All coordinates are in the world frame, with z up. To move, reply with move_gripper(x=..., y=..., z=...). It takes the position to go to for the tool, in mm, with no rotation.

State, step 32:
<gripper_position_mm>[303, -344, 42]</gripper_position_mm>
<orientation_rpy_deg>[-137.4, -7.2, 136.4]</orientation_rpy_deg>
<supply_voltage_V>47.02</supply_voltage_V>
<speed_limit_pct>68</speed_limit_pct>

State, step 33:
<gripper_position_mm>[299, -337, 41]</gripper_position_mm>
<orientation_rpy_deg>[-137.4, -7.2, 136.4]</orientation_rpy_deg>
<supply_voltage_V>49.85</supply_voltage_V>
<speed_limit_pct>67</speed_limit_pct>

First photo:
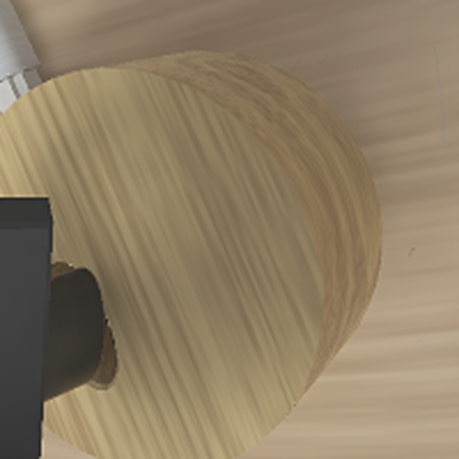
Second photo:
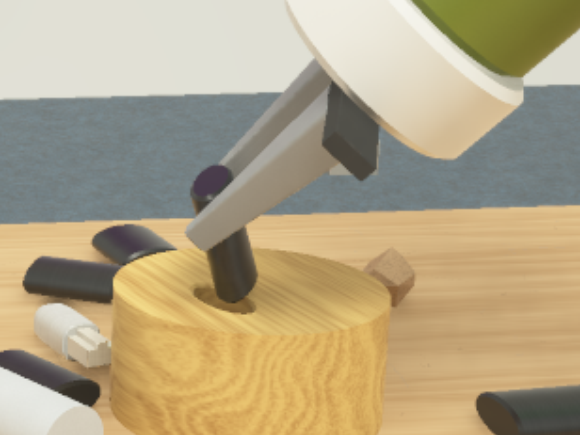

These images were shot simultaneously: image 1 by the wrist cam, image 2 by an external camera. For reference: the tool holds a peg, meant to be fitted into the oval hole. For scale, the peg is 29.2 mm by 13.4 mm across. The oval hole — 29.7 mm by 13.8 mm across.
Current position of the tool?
[299, -337, 41]
